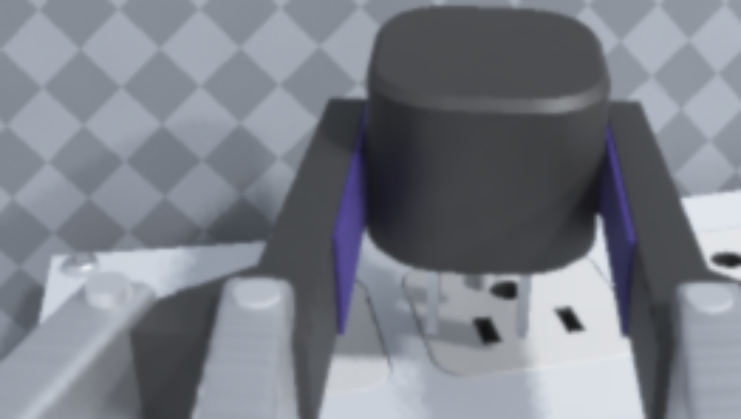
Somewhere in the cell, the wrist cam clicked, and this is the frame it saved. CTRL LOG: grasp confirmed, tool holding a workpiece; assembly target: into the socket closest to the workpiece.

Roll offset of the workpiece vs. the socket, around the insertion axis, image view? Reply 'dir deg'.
cw 14.1
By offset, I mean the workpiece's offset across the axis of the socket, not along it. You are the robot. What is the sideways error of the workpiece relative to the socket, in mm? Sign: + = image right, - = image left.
-6.2 mm
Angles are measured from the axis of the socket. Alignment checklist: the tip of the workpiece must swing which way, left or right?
right
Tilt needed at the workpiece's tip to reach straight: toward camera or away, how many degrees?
Toward, 3.8°
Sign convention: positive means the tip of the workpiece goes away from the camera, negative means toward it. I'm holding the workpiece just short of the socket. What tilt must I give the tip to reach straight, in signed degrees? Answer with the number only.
-3.8
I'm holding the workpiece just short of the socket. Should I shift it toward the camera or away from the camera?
I should shift it away from the camera.
